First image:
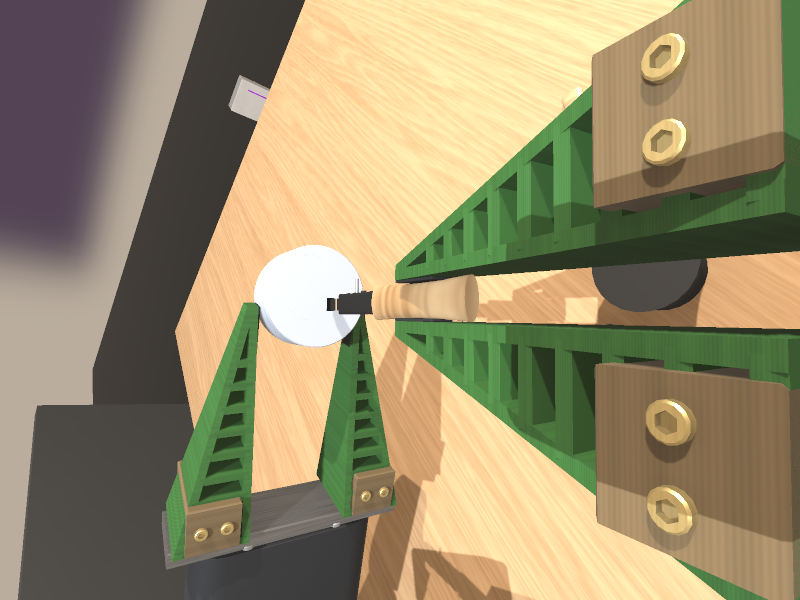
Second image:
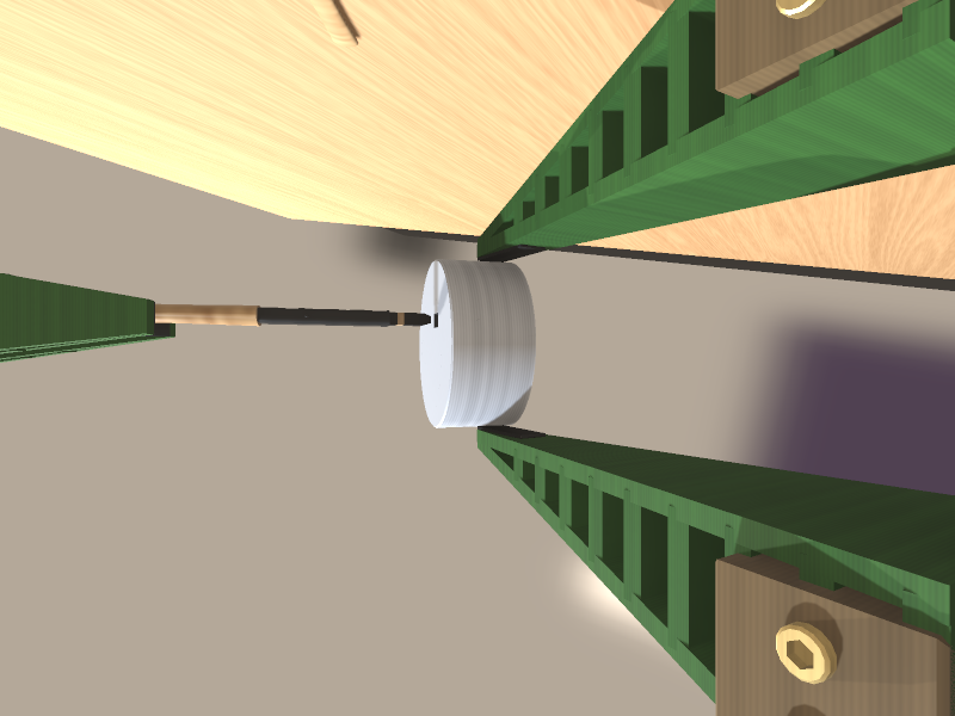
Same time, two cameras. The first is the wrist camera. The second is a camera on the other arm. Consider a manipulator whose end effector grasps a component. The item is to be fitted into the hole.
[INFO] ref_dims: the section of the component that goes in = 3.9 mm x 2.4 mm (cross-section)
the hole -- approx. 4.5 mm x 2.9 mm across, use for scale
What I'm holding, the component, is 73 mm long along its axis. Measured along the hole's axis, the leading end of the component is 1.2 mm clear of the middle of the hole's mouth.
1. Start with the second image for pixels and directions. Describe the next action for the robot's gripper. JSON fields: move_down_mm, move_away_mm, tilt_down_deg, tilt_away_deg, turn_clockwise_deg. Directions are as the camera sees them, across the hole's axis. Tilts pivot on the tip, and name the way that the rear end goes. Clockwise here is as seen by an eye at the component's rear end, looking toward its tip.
{"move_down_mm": 0.1, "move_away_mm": 0.0, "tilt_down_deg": 0, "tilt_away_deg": 0, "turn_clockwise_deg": 0}
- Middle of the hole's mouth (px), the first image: (330, 304)
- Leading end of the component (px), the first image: (332, 304)
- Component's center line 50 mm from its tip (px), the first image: (411, 300)
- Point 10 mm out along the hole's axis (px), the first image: (342, 304)
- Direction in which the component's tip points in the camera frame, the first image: [-0.52, 0.03, 0.85]
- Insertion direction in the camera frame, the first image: [-0.52, 0.02, 0.85]
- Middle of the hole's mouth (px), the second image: (435, 320)
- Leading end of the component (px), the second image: (430, 319)
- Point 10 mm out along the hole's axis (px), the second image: (386, 319)
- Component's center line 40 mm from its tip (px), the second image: (214, 314)
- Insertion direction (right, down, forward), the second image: [0.96, 0.00, 0.27]
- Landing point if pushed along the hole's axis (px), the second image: (435, 320)
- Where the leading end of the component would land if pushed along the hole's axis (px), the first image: (330, 304)
